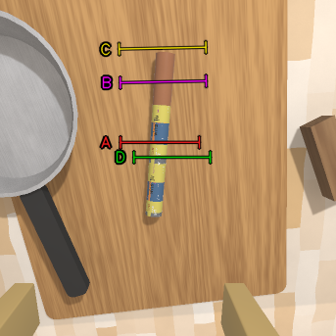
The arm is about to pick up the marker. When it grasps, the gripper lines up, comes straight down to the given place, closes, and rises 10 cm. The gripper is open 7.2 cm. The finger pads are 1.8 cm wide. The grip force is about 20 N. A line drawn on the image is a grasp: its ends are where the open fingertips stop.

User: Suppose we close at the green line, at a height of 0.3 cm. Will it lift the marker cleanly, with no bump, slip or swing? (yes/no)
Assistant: yes
